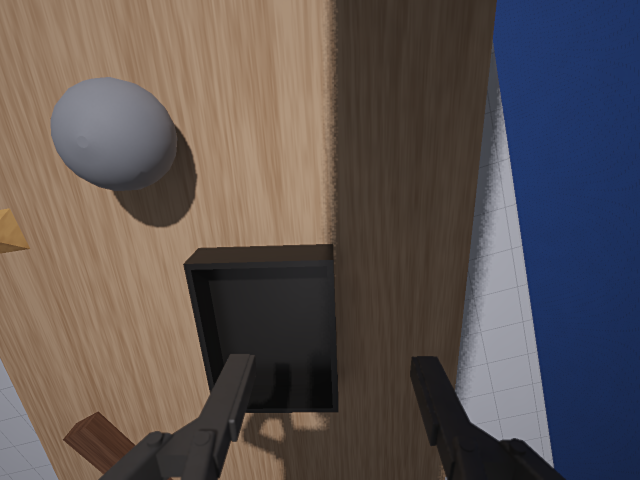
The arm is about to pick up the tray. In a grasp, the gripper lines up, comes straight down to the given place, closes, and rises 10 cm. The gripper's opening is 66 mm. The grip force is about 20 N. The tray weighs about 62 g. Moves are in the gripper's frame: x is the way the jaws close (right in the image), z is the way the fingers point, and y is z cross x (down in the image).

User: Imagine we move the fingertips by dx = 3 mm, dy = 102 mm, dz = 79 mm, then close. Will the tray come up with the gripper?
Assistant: No
